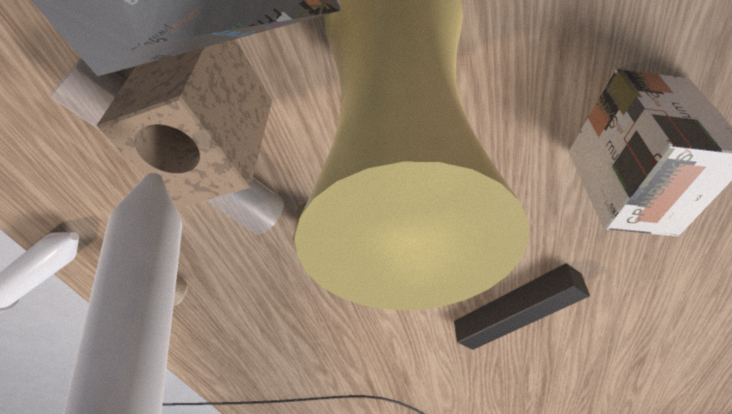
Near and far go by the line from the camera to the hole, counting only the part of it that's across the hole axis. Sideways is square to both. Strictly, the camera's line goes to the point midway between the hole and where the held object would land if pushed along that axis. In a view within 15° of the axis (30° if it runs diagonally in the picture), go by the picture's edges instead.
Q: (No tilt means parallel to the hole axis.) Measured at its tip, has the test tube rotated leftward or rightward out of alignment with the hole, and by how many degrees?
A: Leftward, 11°
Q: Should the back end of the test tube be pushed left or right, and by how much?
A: Left, 11°
